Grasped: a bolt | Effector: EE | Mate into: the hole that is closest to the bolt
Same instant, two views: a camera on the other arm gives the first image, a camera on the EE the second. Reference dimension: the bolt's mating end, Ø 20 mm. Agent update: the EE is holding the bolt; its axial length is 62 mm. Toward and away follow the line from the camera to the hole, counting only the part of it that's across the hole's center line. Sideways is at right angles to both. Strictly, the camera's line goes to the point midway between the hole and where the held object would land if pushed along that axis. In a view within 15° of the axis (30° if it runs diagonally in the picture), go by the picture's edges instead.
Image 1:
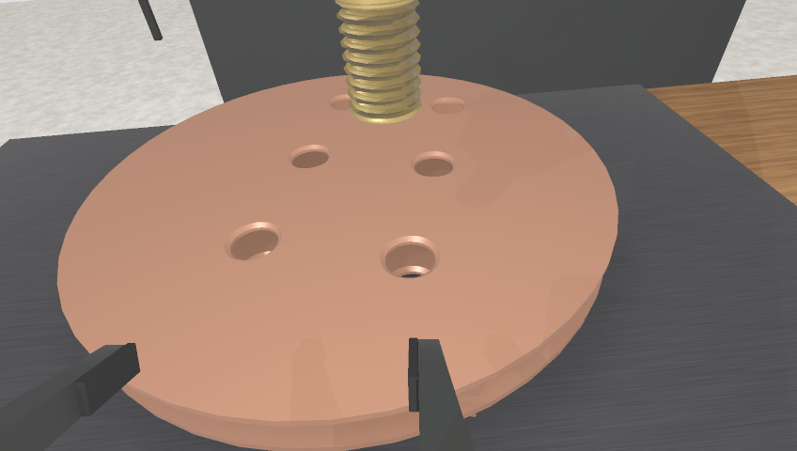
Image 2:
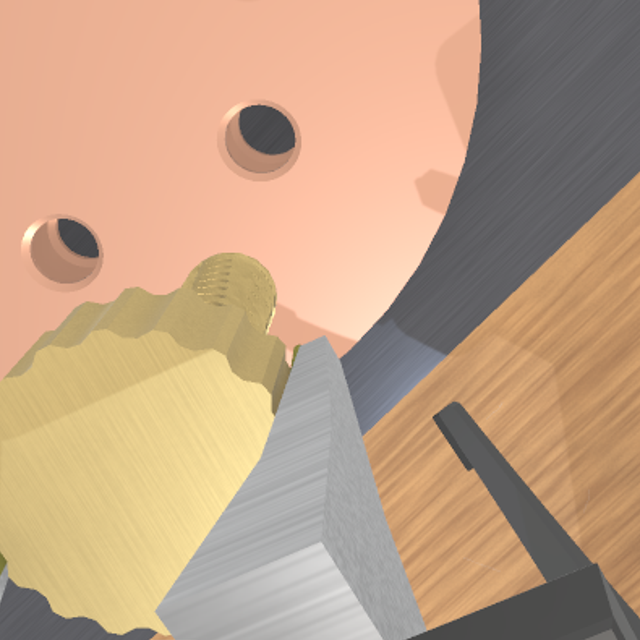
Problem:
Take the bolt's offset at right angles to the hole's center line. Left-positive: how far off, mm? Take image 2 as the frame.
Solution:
-13.5 mm
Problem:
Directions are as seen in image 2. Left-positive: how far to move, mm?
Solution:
13.5 mm
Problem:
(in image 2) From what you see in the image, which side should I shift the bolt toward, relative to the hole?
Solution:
The left
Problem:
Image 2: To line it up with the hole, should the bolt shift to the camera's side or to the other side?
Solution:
the camera's side
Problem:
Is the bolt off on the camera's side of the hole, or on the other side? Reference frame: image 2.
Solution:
the other side
